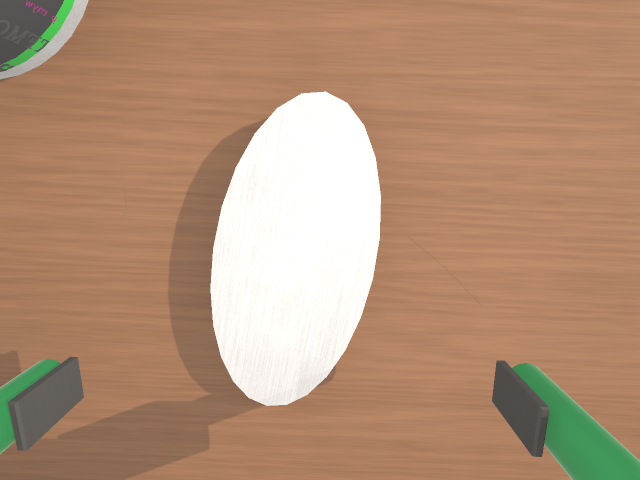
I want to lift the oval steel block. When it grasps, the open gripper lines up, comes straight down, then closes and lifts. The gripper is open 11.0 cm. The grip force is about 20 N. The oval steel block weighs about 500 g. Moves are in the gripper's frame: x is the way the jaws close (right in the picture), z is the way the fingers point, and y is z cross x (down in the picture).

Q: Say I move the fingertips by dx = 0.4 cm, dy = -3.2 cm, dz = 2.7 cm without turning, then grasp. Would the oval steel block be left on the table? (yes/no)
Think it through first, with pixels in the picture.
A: Open fingertips: (138, 239) and (474, 241)
Their height above the table: 1.0 cm
Way in: clear.
The fingers overlap it by 0.5 cm from their tips.
Width at the pads: 5.2 cm
Once gripped, the pads press on it head-on.
Weight: about 500 g
Center of mass: (295, 257), 0.7 cm horizontally from the middle of where it's gripped
The pads can hold that.
Answer: no
